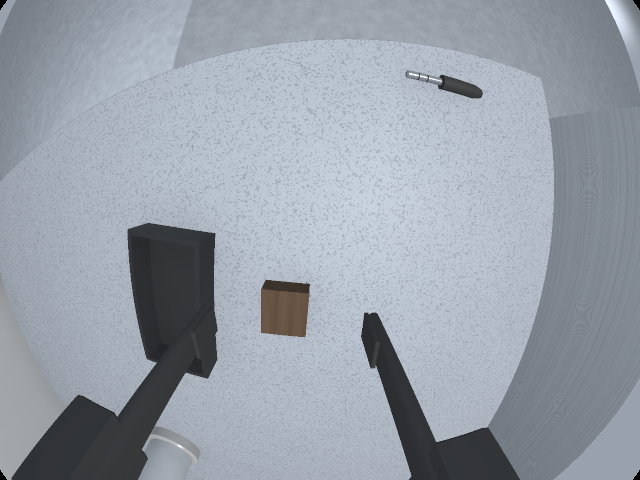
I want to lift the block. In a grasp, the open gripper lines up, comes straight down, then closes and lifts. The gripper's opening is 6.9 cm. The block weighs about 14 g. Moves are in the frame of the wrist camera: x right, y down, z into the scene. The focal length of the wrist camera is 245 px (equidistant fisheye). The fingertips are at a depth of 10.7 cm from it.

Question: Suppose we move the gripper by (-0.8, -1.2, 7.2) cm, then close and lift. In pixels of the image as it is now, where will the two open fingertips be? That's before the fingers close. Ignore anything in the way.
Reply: (243, 273) and (335, 276)

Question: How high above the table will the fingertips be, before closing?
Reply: 0.6 cm

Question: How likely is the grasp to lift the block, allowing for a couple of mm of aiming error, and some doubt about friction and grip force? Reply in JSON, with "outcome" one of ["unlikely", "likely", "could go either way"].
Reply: {"outcome": "unlikely"}
